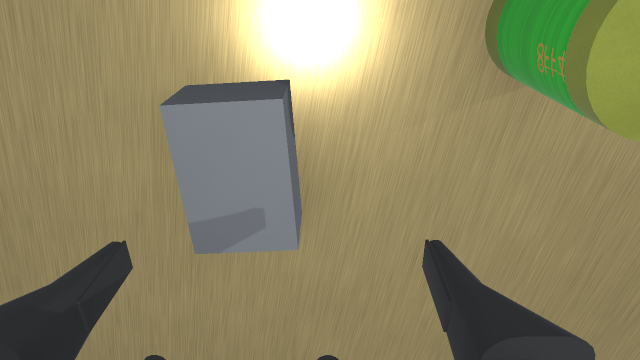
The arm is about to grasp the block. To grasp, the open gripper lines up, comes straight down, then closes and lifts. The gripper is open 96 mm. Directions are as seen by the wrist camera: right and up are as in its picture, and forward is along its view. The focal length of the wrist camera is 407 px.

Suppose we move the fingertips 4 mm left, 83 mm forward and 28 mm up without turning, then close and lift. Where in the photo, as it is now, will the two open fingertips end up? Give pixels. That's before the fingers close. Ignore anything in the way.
(195, 173) and (375, 171)

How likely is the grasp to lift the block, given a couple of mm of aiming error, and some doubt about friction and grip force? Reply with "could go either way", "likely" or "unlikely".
could go either way
